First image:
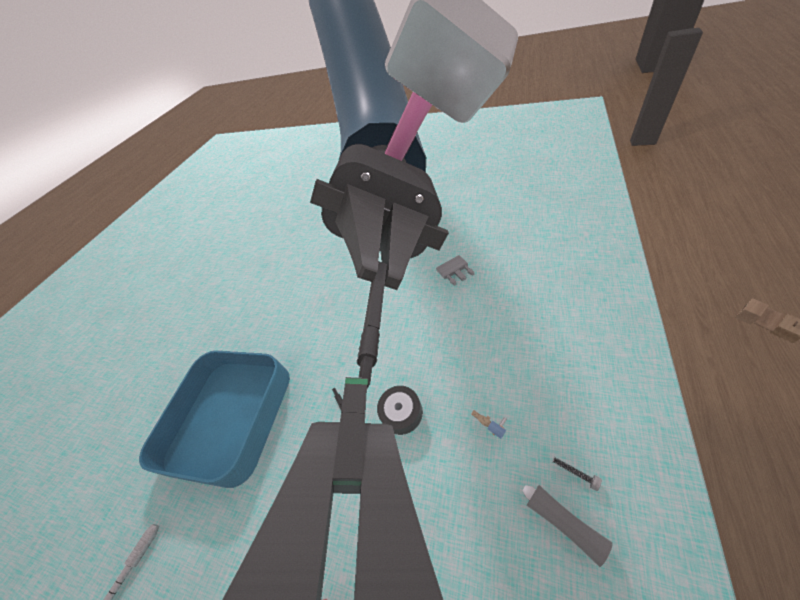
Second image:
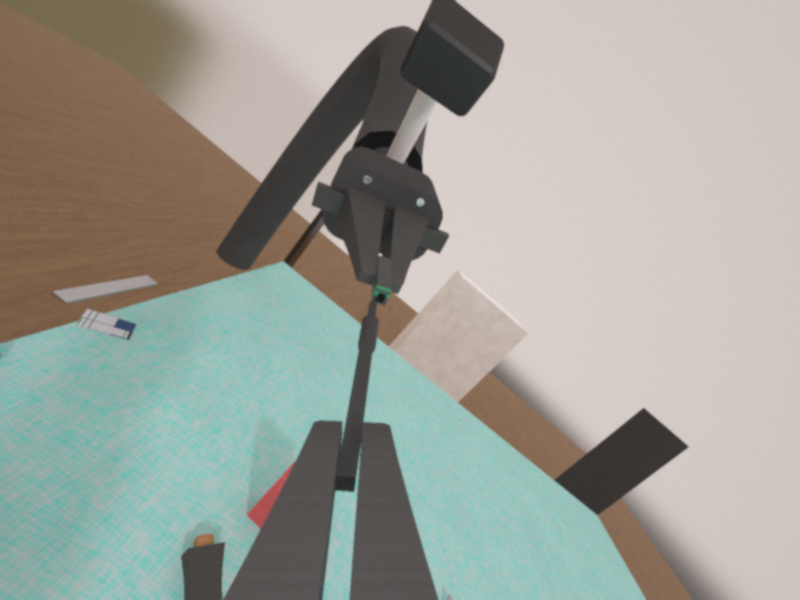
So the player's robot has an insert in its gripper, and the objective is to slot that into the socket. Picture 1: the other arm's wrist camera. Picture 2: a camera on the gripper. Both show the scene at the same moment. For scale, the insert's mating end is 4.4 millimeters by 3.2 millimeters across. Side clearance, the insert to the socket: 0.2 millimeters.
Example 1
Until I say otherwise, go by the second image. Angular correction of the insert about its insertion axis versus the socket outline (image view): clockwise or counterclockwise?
clockwise
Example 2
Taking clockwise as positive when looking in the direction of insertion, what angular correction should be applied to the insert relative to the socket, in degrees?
16°
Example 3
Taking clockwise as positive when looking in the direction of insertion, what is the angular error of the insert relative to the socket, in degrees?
-16°
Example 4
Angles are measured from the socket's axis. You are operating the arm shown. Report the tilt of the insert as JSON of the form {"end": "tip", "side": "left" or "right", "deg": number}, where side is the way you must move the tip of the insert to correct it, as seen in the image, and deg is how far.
{"end": "tip", "side": "left", "deg": 3}
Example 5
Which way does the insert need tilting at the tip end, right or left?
Left
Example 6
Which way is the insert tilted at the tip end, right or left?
Right
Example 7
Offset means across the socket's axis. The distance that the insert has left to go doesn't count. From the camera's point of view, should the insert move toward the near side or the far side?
Toward the near side.
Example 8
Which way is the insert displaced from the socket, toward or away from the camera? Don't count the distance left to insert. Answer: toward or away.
away
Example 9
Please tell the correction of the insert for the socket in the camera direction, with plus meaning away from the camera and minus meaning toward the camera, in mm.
-3 mm
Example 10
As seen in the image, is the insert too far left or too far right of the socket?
Too far left
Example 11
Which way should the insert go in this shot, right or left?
It should go right.
